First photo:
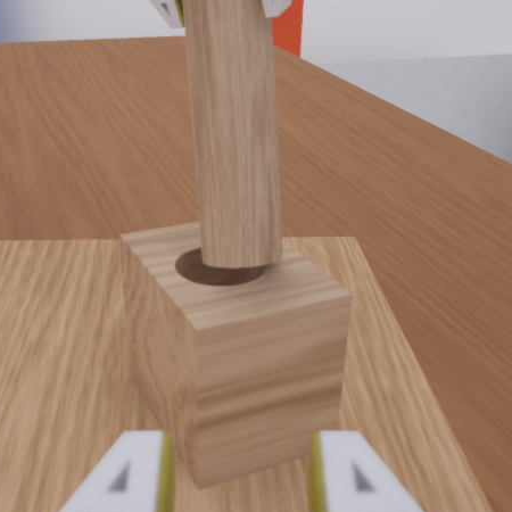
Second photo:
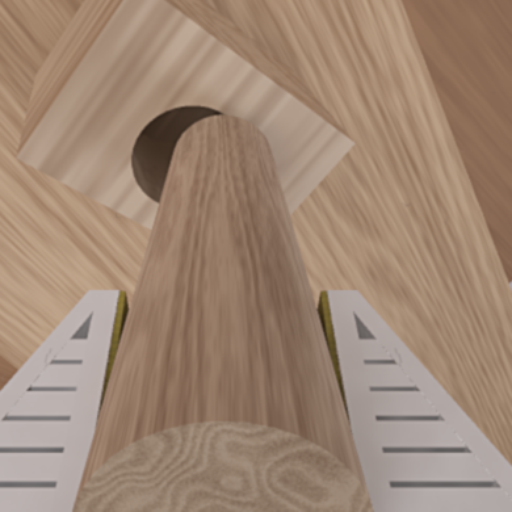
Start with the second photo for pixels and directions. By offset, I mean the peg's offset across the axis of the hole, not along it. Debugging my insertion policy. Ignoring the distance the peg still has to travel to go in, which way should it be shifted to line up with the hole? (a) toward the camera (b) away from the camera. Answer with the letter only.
a
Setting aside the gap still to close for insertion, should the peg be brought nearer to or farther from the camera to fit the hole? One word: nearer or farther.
nearer
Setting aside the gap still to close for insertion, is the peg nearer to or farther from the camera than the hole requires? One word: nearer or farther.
farther
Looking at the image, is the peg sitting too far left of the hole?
No
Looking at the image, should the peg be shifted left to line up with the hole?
Yes
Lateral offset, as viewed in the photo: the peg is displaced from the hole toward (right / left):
Right
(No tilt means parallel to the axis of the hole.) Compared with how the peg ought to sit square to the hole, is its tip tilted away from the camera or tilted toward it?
Away from the camera
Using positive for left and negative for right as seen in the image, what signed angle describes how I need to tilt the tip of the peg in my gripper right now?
7°
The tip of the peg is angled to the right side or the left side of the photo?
It is angled to the right side.
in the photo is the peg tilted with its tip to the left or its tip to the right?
right
